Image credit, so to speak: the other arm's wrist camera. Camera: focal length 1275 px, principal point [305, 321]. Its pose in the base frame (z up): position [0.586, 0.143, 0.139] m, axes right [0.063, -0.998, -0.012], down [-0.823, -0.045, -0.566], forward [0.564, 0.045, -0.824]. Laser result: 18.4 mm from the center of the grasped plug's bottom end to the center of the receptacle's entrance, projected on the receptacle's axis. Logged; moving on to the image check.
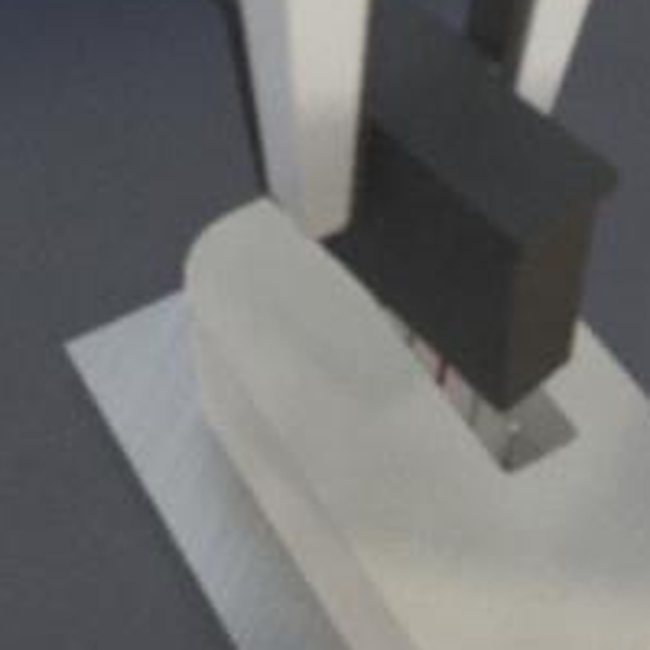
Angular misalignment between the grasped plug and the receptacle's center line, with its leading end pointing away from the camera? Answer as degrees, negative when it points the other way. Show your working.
If it were straight, the grasped plug would be seen about 37° from end-on
It's seen about 34° from end-on
Its back end leans 37 - 34 = 3° towards the camera, so its leading end points away from the camera
So: 3

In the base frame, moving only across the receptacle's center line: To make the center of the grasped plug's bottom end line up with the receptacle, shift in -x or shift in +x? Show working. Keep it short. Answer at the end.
Move right ≈ 4.6 mm, along [-0.09, -1.00, 0.00]
Move away from the camera ≈ 6.2 mm, along [1.00, -0.09, 0.00]
x: 4.6 × -0.09 + 6.2 × 1.0 = 5.8 mm
So: +x

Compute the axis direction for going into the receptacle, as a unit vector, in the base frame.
[0.00, 0.00, -1.00]

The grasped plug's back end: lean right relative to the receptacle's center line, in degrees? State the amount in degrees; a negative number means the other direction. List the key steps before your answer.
Leading end at [406, 267]
20 mm back along its center line: [399, 118]
If it were straight, that would be at [420, 108]
The difference has a component of 19.4 px left
At about 13.26 px/mm, that's 19.4 / 13.26 = 1.5 mm
Its back end leans asin(1.5 / 20) = 4° that way, so its leading end points right
So: -4

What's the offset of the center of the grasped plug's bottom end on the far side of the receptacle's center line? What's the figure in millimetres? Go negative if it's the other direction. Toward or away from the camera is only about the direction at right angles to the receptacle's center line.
-6.2

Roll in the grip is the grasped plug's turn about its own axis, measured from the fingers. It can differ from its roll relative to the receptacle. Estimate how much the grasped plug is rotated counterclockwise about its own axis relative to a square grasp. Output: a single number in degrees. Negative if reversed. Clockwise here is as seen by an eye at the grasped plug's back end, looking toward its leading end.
9

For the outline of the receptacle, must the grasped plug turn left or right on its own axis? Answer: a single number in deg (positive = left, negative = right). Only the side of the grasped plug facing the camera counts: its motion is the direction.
9

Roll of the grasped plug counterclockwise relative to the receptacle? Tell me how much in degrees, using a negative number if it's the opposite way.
9

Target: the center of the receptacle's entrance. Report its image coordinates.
[447, 332]

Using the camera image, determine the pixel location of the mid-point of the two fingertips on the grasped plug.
[407, 173]

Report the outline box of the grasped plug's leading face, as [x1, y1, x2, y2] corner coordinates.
[254, 137, 575, 419]

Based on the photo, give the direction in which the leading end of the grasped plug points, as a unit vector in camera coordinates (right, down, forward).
[0.09, 0.53, 0.85]

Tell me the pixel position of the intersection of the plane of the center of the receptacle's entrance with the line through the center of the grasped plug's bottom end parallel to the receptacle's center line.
[396, 377]
